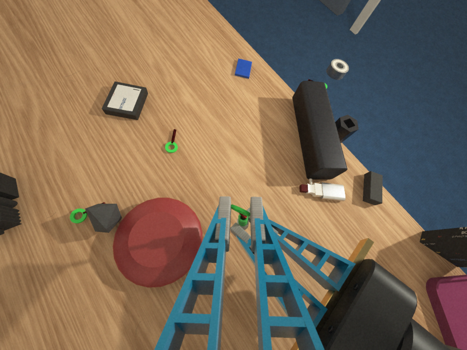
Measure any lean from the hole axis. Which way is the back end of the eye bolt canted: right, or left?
It's canted left.

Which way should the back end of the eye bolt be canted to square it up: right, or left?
It should be canted right.

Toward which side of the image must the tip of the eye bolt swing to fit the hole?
Left

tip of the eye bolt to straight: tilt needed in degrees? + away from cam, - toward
-7°

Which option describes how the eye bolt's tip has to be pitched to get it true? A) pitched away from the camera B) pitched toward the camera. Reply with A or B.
B

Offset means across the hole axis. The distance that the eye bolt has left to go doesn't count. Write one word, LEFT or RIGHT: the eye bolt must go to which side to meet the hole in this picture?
LEFT
